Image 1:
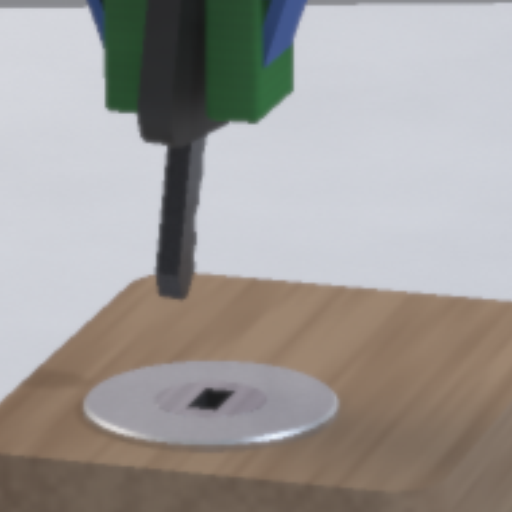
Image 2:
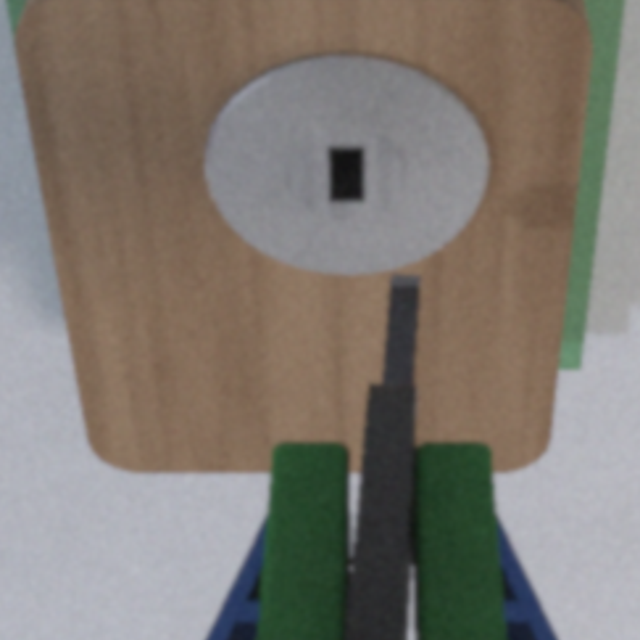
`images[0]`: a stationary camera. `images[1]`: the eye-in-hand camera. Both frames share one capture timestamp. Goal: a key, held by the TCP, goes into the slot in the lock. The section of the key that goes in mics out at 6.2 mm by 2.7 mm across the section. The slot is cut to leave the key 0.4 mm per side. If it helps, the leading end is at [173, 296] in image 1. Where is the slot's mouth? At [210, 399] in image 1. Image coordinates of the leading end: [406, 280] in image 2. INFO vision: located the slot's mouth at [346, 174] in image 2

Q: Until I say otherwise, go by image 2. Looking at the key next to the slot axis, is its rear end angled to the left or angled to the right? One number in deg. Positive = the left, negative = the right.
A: 4

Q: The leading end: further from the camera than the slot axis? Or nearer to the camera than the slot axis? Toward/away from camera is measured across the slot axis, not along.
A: further

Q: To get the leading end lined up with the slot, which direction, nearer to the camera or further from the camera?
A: nearer

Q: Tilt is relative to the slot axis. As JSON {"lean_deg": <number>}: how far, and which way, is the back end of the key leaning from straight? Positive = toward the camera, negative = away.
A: {"lean_deg": -7}

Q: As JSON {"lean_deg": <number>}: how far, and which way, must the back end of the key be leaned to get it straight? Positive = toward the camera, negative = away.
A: {"lean_deg": 7}
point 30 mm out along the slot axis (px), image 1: [208, 131]
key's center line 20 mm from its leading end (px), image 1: [190, 115]
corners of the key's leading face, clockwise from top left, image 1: [158, 296], [163, 293], [187, 297], [182, 300]
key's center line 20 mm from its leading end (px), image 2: [392, 472]
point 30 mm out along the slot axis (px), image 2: [339, 420]
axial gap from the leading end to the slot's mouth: 9.7 mm
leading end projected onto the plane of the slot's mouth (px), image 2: [404, 210]
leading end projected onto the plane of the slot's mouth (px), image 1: [174, 381]
